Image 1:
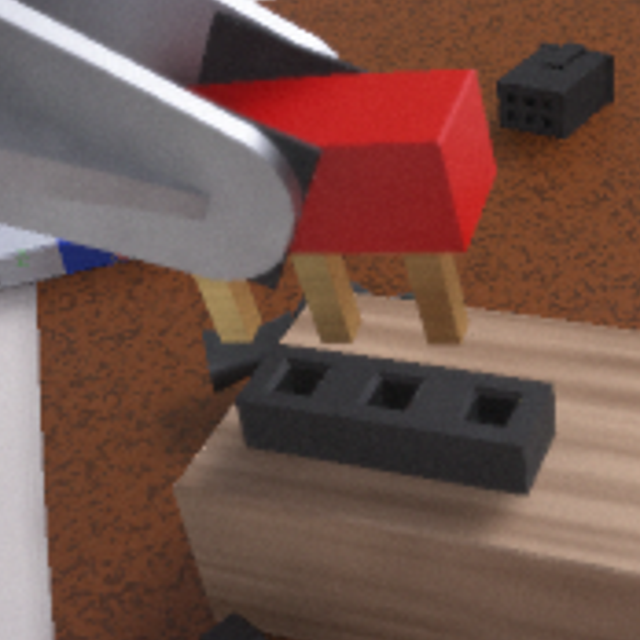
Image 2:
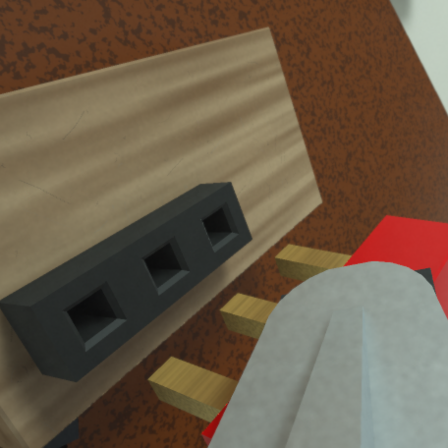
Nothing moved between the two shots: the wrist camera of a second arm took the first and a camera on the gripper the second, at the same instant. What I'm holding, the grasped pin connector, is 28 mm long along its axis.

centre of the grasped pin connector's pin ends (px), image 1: (341, 332)
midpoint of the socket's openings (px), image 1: (391, 390)
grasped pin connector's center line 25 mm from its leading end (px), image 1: (277, 139)
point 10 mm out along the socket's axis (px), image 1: (381, 320)
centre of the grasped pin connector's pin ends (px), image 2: (232, 311)
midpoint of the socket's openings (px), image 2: (166, 265)
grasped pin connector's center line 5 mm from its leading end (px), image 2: (260, 319)
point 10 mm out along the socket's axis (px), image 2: (215, 267)
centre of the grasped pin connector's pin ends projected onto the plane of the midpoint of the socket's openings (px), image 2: (172, 305)
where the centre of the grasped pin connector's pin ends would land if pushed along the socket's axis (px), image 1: (356, 419)
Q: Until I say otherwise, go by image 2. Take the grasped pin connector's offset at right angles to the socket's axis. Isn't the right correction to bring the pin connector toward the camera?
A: Yes
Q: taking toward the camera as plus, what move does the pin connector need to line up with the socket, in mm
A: +2.1 mm
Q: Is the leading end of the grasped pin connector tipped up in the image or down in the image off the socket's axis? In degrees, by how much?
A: up, 8°
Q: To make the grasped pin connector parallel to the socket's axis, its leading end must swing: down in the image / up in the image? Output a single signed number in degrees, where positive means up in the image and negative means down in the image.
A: -8
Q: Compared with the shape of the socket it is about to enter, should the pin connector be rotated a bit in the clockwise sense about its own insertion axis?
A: Yes
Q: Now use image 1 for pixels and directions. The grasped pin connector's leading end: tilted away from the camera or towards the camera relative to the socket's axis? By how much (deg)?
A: away, 4°
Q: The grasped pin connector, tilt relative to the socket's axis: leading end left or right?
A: right
